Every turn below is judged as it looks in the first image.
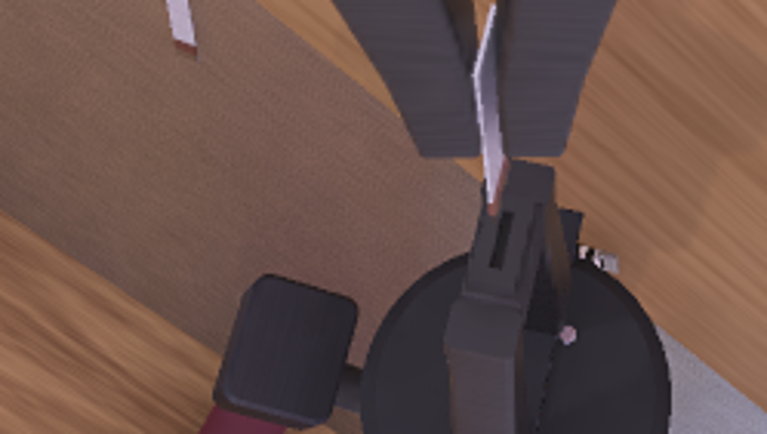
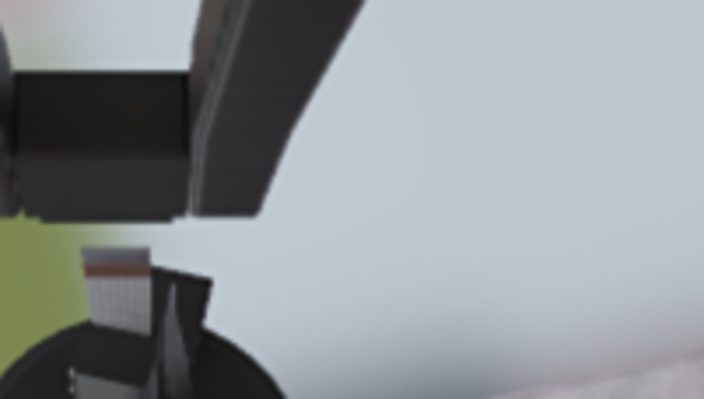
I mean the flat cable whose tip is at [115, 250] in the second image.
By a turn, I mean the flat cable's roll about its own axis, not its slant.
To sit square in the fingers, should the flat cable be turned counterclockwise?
yes

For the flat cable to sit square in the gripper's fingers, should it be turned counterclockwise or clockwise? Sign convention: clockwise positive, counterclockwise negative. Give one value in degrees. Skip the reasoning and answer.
-13
